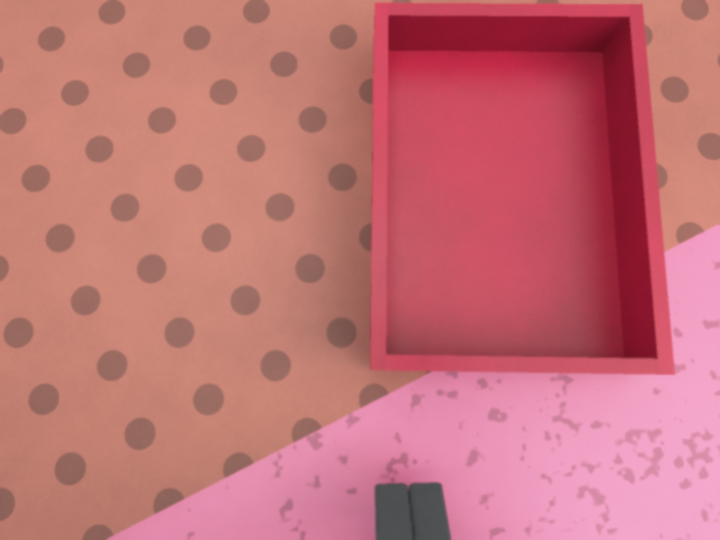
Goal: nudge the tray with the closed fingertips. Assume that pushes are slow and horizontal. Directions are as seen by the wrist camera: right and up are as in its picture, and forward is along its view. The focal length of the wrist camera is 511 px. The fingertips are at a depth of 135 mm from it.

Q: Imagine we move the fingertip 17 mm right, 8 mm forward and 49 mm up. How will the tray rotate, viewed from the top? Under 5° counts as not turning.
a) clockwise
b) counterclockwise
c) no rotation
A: c

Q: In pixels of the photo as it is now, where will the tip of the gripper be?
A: (464, 321)

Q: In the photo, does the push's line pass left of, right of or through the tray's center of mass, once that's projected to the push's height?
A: Through it

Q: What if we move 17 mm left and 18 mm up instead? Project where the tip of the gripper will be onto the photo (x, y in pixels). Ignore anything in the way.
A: (344, 439)

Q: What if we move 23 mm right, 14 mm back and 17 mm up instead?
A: (510, 461)

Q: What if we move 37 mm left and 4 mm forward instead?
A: (270, 500)
